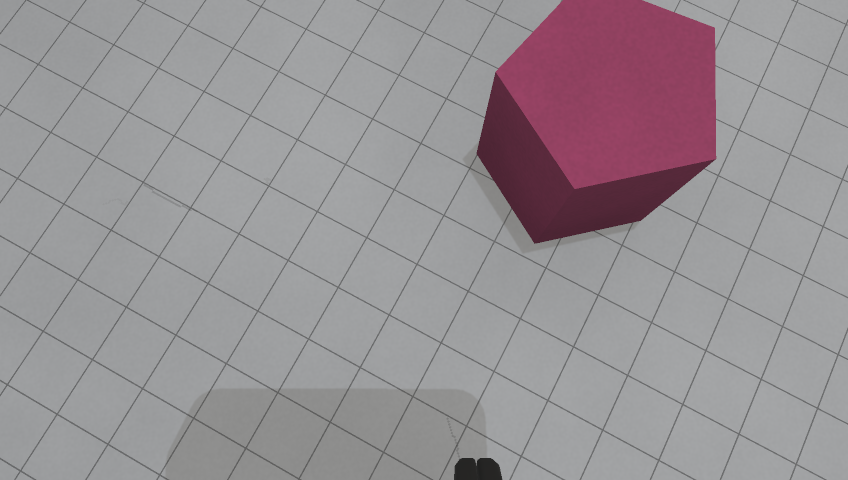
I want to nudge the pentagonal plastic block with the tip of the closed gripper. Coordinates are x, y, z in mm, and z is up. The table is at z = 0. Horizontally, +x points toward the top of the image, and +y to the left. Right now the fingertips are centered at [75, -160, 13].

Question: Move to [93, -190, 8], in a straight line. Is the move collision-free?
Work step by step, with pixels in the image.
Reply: Path of the gripper's tip: [475, 469] to [634, 362]
Height above the table: 13 mm to 8 mm
Nothing is in the way.
Answer: Yes
